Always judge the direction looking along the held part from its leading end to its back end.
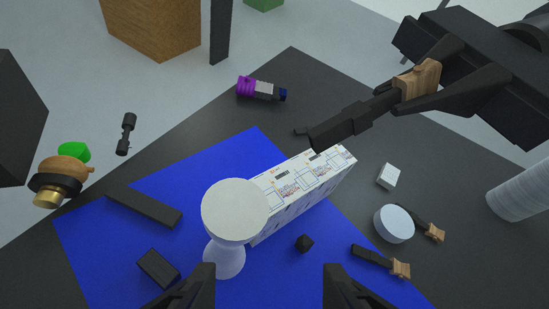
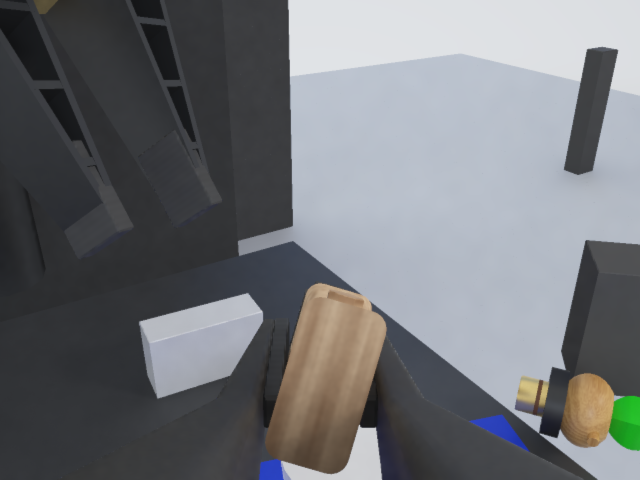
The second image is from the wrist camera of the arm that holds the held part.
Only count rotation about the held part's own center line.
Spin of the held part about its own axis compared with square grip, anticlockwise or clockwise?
anticlockwise
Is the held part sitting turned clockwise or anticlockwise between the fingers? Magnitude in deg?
16.3° anticlockwise
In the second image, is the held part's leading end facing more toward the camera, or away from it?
away
